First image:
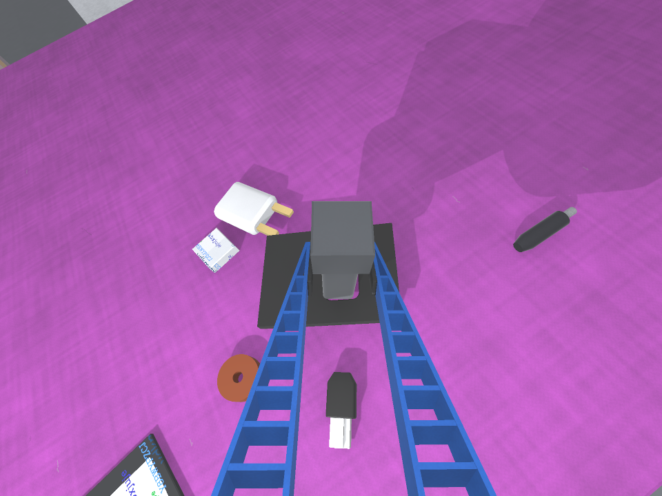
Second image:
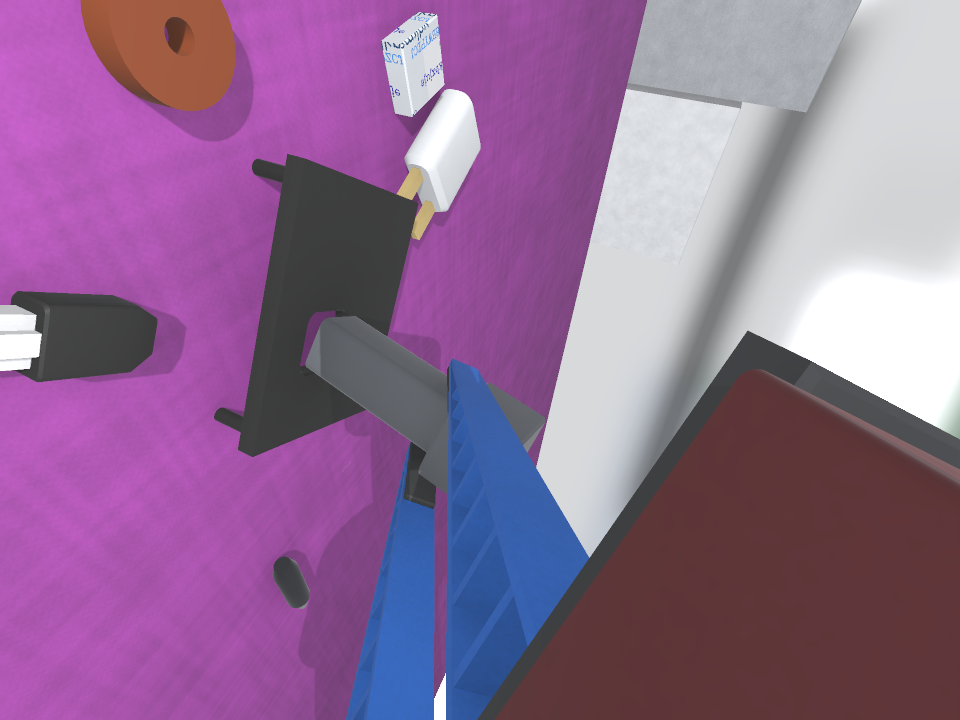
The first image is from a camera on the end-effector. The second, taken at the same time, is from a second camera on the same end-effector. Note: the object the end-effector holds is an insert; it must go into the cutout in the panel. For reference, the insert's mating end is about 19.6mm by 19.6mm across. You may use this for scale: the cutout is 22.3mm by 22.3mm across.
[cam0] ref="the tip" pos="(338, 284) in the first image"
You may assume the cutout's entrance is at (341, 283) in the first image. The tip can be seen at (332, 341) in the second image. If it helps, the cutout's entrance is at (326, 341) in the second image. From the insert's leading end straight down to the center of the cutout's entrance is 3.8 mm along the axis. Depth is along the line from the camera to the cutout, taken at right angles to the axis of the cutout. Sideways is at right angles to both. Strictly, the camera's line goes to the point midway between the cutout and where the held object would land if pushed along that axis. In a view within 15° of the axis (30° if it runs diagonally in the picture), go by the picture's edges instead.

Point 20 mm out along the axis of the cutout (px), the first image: (336, 271)
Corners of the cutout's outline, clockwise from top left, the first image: (325, 269), (357, 266), (358, 298), (325, 300)
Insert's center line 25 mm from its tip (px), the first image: (339, 270)
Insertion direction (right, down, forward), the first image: [0.19, 0.46, 0.87]
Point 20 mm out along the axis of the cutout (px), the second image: (373, 360)
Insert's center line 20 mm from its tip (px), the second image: (375, 370)
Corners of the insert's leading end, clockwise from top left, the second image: (323, 317), (359, 315), (340, 361), (303, 368)
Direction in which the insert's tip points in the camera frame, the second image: [-0.82, -0.51, 0.26]
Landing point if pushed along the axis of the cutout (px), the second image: (323, 337)
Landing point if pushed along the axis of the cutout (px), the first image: (339, 286)

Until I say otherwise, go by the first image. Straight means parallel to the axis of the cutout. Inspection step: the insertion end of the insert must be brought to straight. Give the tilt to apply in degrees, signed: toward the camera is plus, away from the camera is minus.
6°

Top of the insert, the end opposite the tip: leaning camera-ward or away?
Camera-ward

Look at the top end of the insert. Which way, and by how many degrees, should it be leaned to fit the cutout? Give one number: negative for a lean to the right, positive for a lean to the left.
+10°

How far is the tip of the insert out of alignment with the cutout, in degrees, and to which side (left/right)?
10 degrees, left

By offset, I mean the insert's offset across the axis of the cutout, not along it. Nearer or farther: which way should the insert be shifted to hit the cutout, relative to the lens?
Farther

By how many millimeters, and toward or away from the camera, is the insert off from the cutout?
1 mm toward the camera.
